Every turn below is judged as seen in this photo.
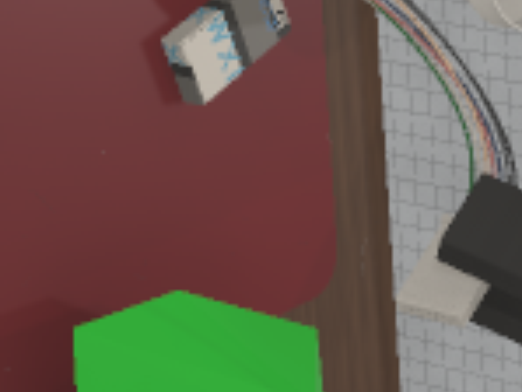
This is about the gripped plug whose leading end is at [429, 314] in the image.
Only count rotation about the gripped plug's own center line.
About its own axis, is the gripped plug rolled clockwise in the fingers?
no

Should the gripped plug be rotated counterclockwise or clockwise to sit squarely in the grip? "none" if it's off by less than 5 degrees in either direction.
clockwise
